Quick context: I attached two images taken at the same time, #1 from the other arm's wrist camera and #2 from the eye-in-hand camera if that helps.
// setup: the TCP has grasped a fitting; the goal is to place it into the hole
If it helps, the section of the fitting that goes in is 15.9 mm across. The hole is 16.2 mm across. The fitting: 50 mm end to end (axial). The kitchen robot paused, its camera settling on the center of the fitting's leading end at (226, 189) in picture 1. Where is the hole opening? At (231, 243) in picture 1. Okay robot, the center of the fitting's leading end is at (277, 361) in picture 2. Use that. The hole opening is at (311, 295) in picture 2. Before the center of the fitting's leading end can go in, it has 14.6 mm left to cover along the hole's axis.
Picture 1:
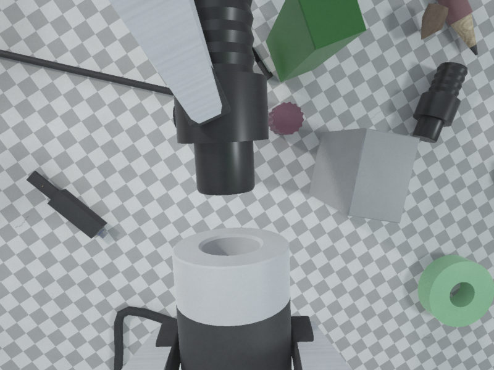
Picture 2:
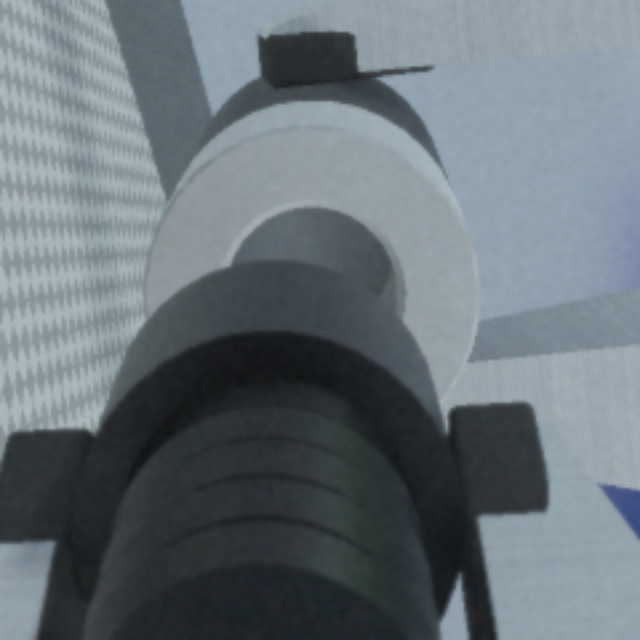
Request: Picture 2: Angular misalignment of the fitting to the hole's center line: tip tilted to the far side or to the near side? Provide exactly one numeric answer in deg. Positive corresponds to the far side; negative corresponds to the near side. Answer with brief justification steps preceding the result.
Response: Tip at (277, 361)
30 mm back along its center line: (268, 536)
If it were straight, that would be at (257, 535)
The difference has a component of 0.0 px to the near side
At about 16.65 px/mm, that's 0.0 / 16.65 = 0.0 mm
Its rear end leans asin(0.0 / 30) = 0° that way
Answer: 0

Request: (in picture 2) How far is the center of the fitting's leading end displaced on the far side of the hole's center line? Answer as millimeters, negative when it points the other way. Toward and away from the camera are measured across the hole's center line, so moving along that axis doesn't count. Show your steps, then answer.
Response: Picture 2: tip at (277, 361), hole at (311, 295)
Picture 1: tip at (226, 189), hole at (231, 243)
Let g be the gap along the axis, d the offset away from picture 2's camera, and s the offset to the right in picture 2
s ≈ -2.5 mm
In picture 2 it looks 5.3 mm out along the axis: 0.29 g + 0.96 d + 0.03 s = 5.3
In picture 1 it looks 14.7 mm out along the axis: 0.95 g + 0.08 d - 0.32 s = 14.7
Solving: g = 14.5 mm, d = 1.2 mm
Answer: 1.2
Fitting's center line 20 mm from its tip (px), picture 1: (222, 115)
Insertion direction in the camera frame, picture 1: [0.04, 0.99, 0.15]
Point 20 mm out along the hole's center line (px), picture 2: (307, 373)
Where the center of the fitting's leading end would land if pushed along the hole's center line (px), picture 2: (283, 306)
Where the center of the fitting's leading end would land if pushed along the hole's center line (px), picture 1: (228, 240)
